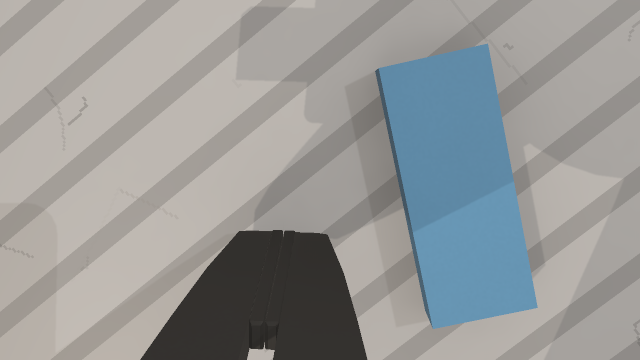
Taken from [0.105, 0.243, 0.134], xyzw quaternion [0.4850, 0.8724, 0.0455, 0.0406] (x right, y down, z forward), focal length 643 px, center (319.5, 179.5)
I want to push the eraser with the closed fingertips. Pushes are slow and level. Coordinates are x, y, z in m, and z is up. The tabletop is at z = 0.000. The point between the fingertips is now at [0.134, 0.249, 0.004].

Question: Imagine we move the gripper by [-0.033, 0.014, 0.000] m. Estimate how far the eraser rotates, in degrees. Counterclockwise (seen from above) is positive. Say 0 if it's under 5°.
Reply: -25

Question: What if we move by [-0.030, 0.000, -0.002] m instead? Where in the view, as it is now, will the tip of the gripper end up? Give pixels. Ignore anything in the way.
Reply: [361, 116]

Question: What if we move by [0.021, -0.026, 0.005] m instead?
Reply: [115, 265]
